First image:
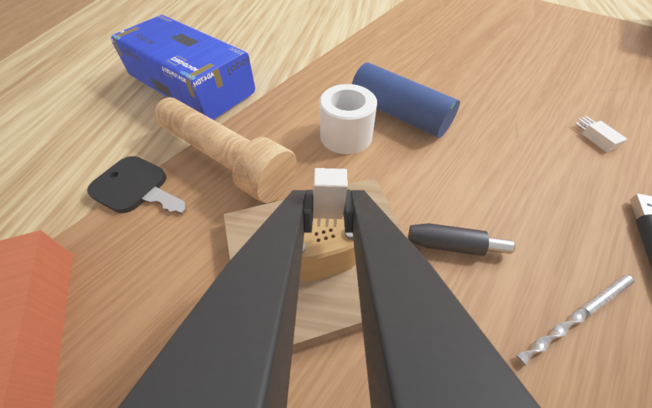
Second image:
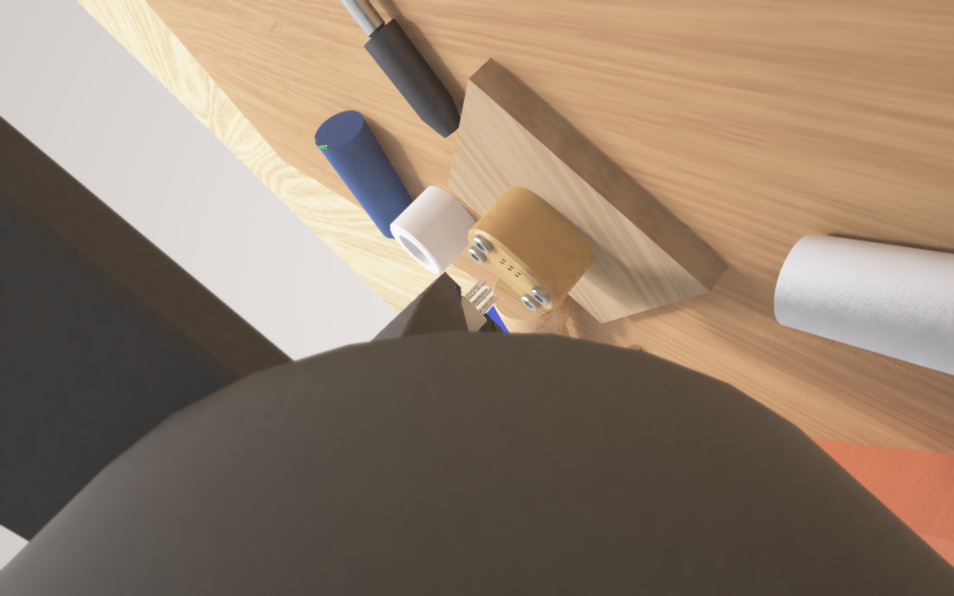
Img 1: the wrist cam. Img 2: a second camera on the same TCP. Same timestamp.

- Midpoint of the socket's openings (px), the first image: x=324, y=235
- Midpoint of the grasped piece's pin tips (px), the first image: x=326, y=222
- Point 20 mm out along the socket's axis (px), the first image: x=323, y=198
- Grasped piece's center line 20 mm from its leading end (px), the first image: x=330, y=182
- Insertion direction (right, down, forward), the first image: [0.00, 0.61, 0.79]
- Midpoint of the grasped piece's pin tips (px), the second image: x=489, y=289
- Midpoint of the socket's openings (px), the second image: x=510, y=268
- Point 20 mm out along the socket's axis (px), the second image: x=459, y=326
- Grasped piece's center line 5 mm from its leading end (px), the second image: x=475, y=302
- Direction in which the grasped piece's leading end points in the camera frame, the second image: [0.67, -0.69, 0.27]
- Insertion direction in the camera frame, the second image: [0.65, -0.73, 0.23]
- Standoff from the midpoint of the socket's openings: 7.9 mm
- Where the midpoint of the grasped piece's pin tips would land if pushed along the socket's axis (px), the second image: x=509, y=266
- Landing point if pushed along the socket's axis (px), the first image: x=326, y=235

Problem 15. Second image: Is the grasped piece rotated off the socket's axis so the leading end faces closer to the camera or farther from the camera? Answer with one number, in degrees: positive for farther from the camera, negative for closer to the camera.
+3

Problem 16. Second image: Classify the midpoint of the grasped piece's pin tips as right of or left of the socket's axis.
Left

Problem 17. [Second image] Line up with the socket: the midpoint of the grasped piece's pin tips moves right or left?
Right

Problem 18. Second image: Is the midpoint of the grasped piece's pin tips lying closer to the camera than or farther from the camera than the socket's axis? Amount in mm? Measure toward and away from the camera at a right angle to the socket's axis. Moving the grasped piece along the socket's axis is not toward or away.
Closer, 0.4 mm

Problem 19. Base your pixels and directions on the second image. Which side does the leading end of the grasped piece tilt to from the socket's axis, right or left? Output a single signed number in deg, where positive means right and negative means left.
+2

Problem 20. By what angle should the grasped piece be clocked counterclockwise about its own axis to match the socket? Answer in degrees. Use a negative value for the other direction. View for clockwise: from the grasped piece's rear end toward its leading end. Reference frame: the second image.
+17

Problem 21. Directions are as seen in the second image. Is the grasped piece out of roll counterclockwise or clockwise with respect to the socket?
Clockwise

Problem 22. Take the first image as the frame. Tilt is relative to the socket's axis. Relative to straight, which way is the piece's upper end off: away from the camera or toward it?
Its upper end is off toward the camera.

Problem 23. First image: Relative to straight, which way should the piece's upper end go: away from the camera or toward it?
Its upper end should go away from the camera.
